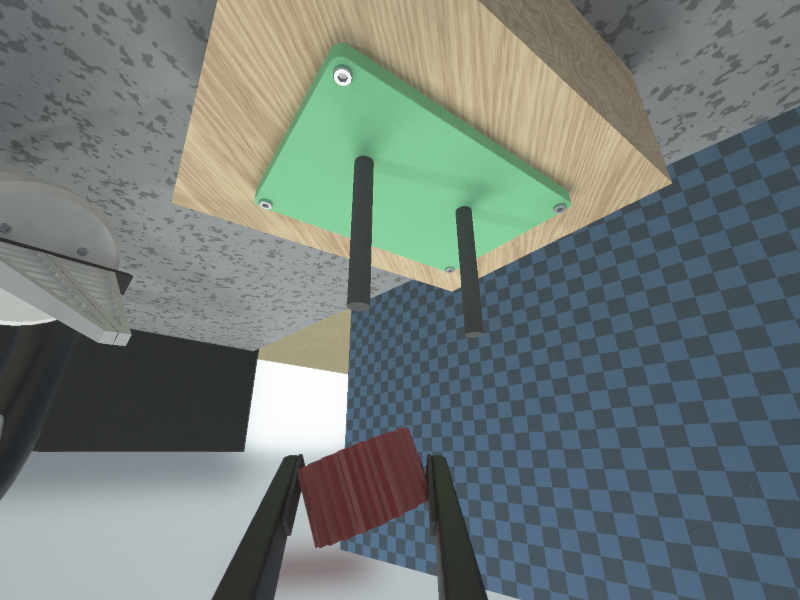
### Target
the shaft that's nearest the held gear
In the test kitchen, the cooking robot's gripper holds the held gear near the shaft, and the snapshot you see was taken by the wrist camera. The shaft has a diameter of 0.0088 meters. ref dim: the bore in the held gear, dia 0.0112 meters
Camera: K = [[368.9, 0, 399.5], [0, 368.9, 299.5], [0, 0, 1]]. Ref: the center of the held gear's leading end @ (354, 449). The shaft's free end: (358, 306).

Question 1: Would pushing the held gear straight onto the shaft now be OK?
Not yet. Swing the held gear's back end 20.1 degrees to the left and 3.2 degrees away from the viewer, pivoting on its leading end. Shift the held gear 1 mm away from the viewer. Then push it straight on.

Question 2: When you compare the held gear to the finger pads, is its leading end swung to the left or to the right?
left
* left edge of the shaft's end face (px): (346, 306)
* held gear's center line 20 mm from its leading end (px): (375, 515)
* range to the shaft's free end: 14.0 cm
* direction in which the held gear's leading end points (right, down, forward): [-0.35, -0.86, 0.38]
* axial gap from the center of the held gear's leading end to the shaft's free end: 50 mm
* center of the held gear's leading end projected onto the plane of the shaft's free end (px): (360, 305)
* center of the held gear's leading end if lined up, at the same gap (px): (352, 449)
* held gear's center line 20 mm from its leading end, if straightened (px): (352, 520)
